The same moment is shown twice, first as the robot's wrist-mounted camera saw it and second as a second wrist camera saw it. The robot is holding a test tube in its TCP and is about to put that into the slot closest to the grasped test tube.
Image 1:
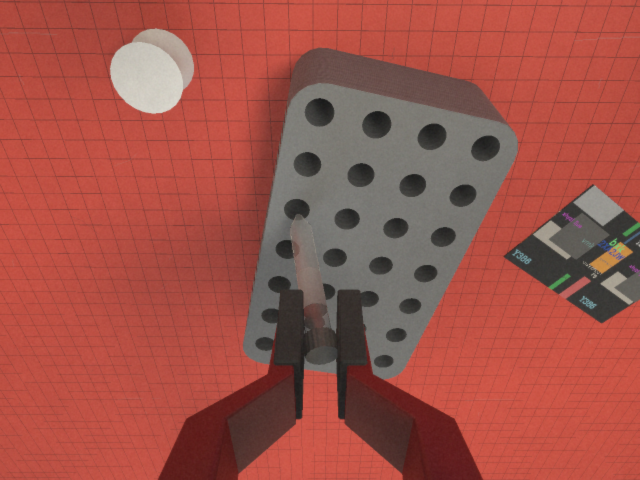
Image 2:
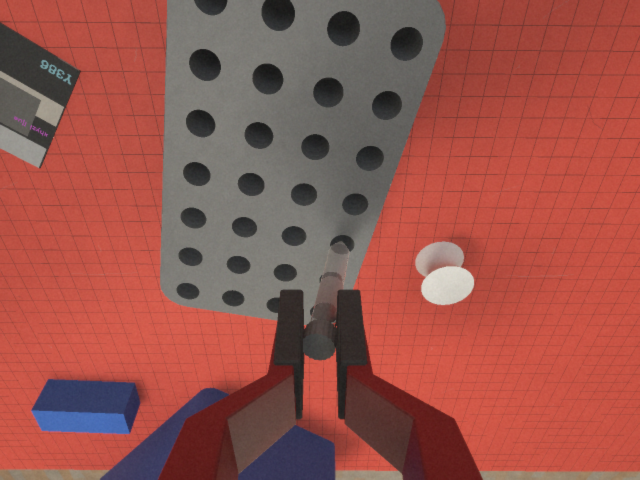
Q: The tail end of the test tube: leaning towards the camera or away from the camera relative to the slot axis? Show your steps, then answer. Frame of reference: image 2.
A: Tip at x=341, y=243
50 mm back along its center line: x=323, y=322
If it were straight, that would be at x=346, y=340
The difference has a component of 16.3 px towards the camera
At about 2.19 px/mm, that's 16.3 / 2.19 = 7.4 mm
Its tail end leans asin(7.4 / 50) = 9° that way, so its tip points away from the camera
=> towards
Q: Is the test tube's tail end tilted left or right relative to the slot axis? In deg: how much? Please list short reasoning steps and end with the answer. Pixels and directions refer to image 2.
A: Tip at x=341, y=243
50 mm back along its center line: x=323, y=322
If it were straight, that would be at x=346, y=340
The difference has a component of 21.9 px left
At about 3.22 px/mm, that's 21.9 / 3.22 = 6.8 mm
Its tail end leans asin(6.8 / 50) = 8° that way, so its tip points right
=> 8 degrees left
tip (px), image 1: x=298, y=215
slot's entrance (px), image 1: x=296, y=209
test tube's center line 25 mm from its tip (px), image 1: x=306, y=264
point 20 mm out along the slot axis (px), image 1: x=294, y=241
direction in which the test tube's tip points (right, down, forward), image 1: [-0.15, -0.70, 0.70]
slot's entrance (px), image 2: x=342, y=244
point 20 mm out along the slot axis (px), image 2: x=344, y=277
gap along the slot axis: 1.4 mm
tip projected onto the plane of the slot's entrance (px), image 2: x=340, y=241
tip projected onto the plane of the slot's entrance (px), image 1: x=298, y=213
